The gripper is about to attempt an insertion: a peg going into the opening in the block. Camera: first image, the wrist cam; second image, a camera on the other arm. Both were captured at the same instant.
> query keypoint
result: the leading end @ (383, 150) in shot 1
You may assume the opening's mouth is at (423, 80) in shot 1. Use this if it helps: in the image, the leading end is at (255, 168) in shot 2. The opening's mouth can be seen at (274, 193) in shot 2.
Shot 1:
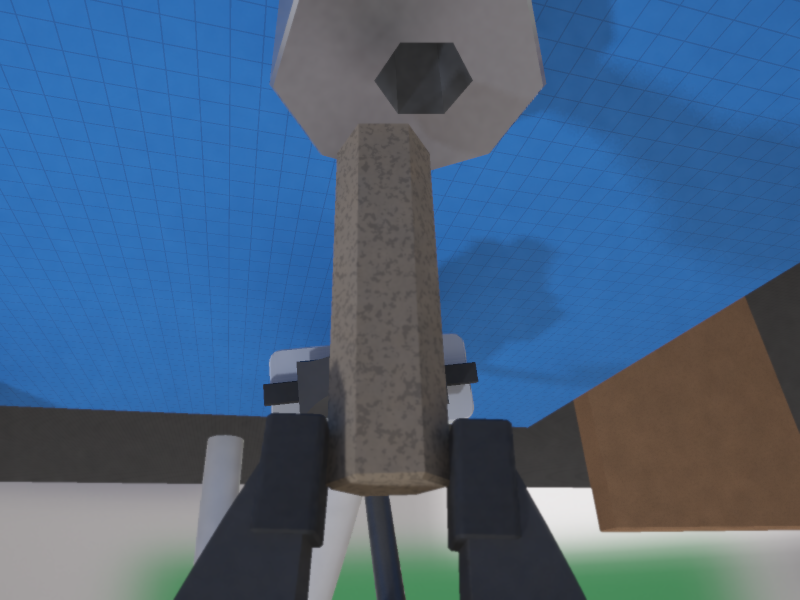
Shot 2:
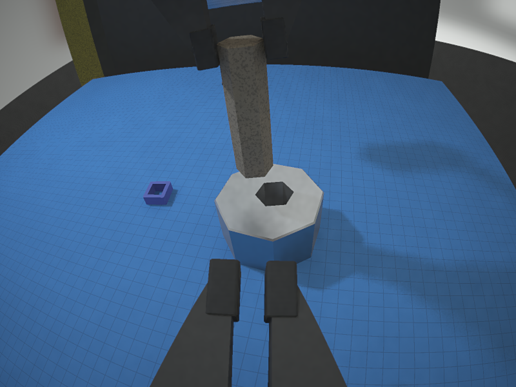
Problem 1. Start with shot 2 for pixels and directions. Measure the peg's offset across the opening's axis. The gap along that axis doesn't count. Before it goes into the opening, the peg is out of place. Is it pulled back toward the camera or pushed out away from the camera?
Pulled back
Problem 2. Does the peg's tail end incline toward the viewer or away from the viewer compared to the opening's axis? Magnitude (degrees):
Toward, 1 degree
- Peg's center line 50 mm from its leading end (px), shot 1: (386, 327)
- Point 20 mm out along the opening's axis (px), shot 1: (428, 132)
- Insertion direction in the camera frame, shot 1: [-0.04, -0.87, 0.49]
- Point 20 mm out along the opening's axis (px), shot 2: (273, 171)
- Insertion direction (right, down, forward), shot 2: [0.07, 0.72, 0.69]
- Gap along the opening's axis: 25.0 mm
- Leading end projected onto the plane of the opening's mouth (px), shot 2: (257, 195)
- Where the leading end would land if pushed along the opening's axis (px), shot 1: (381, 84)
